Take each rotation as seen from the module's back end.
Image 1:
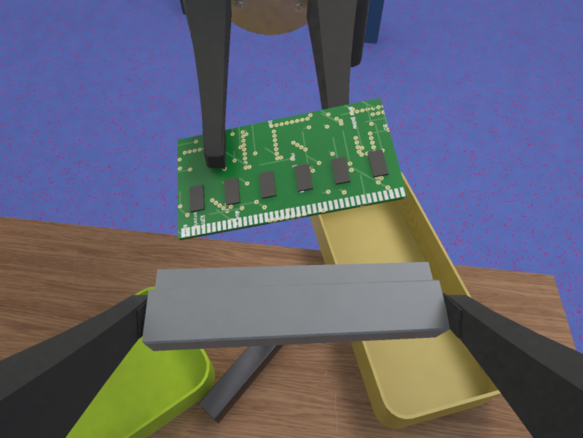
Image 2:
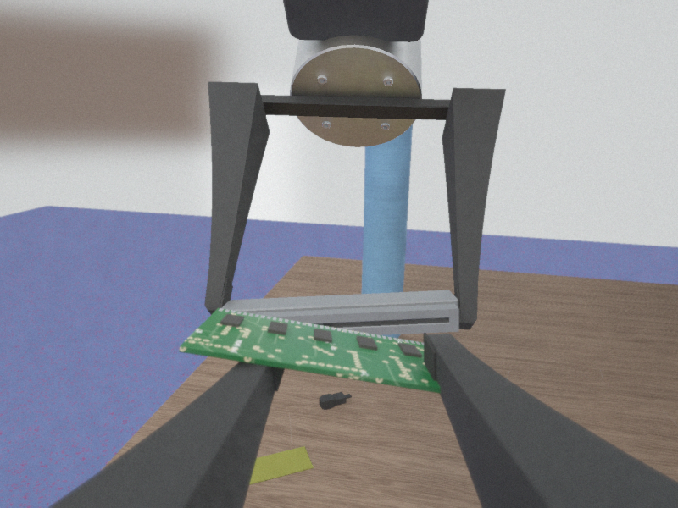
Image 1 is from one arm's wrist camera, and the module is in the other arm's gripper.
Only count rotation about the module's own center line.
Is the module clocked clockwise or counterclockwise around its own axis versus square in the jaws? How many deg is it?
clockwise, 13°
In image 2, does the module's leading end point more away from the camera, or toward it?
away
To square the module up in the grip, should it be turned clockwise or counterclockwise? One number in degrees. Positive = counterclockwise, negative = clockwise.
13
